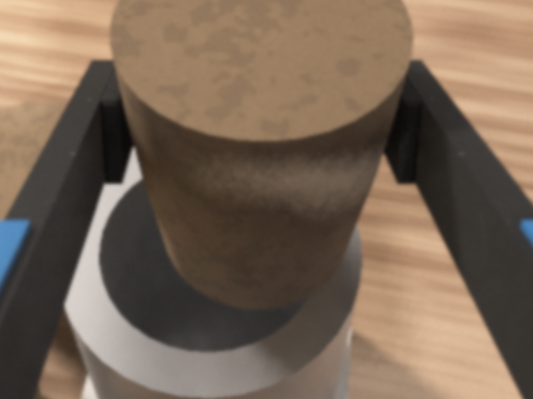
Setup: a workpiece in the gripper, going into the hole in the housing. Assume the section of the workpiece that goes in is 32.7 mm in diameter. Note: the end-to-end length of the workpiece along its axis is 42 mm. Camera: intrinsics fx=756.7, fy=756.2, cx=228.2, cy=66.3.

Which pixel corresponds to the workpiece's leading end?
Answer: (255, 223)

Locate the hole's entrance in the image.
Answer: (210, 244)

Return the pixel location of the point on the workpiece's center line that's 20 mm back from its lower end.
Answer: (257, 141)

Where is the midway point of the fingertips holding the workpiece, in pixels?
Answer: (255, 95)

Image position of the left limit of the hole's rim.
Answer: (99, 245)

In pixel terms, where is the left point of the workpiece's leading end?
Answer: (164, 224)

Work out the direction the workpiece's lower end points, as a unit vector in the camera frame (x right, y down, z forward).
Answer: [0.01, 0.70, 0.71]

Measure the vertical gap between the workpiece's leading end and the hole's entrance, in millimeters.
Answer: 0.2

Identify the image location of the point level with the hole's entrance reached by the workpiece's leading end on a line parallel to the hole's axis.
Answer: (255, 224)

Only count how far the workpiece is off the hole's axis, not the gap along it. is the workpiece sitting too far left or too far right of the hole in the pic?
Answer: too far right

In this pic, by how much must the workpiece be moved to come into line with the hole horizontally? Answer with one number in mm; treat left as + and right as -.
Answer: +7.0 mm

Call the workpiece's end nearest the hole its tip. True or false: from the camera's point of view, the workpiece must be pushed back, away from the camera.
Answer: False

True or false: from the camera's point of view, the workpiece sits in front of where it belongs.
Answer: False

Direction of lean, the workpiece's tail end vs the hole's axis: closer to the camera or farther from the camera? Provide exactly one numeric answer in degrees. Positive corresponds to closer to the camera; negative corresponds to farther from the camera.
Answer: 0
